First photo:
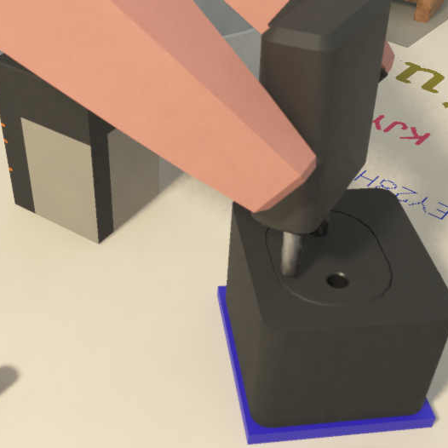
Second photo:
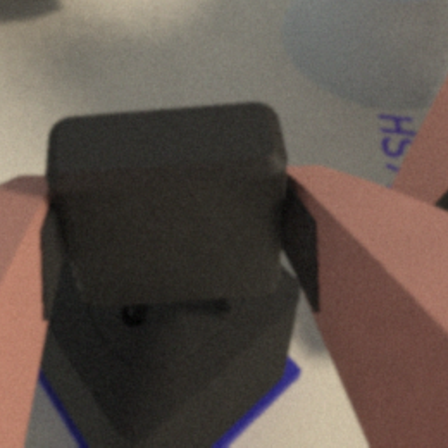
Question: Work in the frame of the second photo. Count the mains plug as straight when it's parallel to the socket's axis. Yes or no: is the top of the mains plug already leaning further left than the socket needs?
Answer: yes
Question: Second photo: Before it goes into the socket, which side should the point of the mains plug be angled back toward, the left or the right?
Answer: It should be angled back toward the left.
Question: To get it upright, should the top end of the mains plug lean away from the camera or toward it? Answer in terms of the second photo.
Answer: away
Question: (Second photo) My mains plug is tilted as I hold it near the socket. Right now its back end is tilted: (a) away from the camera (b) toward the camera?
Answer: b
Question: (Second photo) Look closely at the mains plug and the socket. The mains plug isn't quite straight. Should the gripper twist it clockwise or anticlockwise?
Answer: anticlockwise
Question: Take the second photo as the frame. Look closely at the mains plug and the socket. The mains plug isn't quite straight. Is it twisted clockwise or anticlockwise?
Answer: clockwise
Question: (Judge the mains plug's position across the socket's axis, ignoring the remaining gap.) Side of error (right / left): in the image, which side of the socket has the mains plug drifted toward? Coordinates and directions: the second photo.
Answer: Right
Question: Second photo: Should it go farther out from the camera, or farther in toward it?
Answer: Farther out from the camera, 5 mm.
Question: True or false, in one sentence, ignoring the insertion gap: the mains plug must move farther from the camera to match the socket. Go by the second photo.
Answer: True, it must move farther from the camera.
